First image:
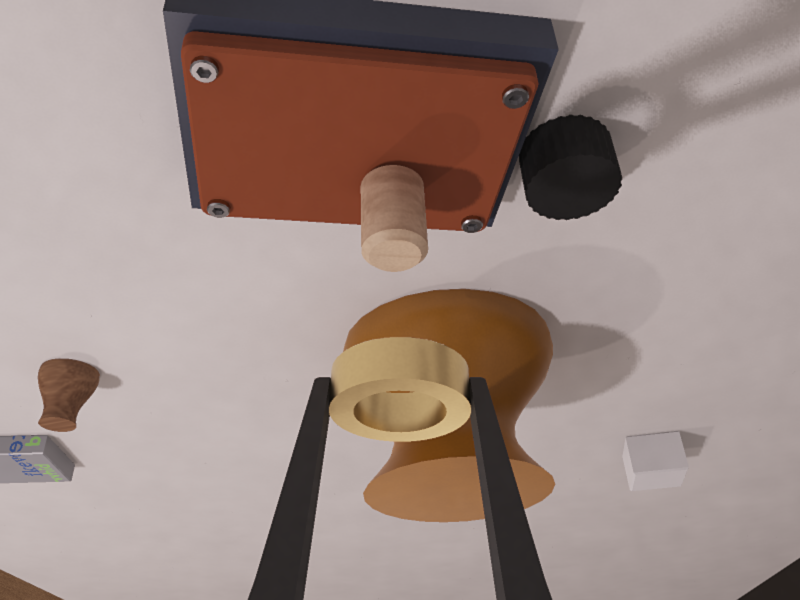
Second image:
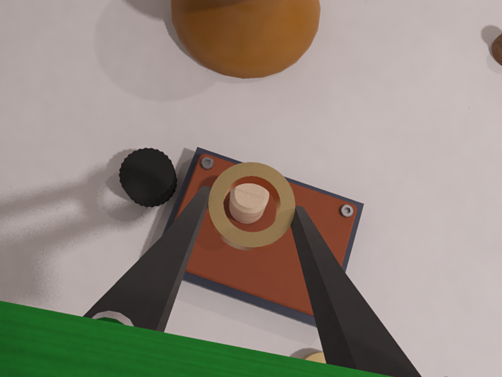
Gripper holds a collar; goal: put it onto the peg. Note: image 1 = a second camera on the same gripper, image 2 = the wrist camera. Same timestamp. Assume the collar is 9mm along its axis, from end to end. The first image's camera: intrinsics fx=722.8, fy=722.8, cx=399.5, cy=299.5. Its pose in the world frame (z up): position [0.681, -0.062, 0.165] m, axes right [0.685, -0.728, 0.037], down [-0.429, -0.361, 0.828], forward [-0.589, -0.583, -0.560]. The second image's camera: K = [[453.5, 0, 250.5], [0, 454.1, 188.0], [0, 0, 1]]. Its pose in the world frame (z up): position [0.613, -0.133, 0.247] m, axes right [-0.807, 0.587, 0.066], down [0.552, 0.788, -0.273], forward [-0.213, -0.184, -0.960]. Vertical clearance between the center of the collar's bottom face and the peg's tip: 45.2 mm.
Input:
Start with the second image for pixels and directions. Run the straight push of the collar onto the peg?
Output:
Not yet. Shift the collar 3 mm right and 18 mm up in the image. Then guide it straight on.
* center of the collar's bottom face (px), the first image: (399, 372)
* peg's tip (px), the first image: (395, 256)
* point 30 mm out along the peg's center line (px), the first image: (399, 353)
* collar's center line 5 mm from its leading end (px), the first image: (399, 393)
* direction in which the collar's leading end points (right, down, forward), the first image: [0.00, -0.82, 0.57]
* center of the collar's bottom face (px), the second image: (249, 209)
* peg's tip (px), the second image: (249, 193)
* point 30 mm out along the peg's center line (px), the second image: (254, 173)
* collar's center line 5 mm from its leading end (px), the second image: (250, 206)
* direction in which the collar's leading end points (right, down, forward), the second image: [-0.10, 0.25, 0.96]
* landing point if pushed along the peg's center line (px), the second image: (243, 232)
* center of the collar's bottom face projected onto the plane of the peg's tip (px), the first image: (393, 210)
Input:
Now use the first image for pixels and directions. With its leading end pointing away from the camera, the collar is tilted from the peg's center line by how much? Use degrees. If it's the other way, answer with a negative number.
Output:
1
